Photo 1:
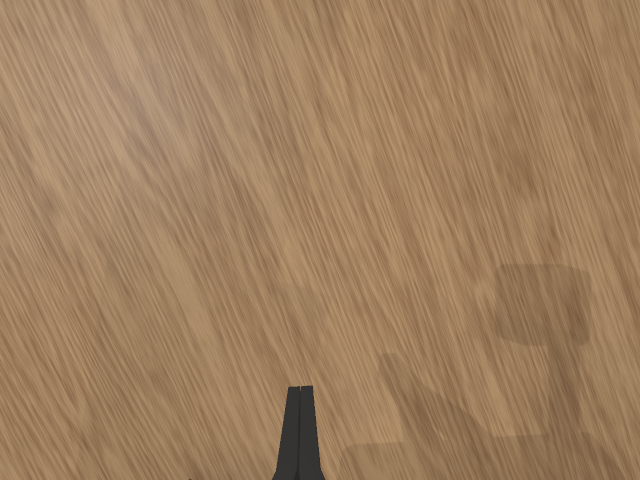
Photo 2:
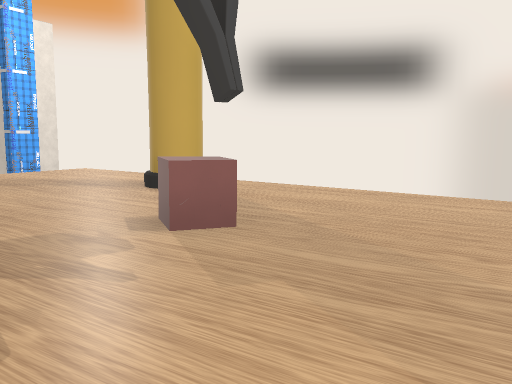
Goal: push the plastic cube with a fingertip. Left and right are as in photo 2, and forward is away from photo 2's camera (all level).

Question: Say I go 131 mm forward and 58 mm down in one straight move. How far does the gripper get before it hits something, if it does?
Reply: About 118 mm
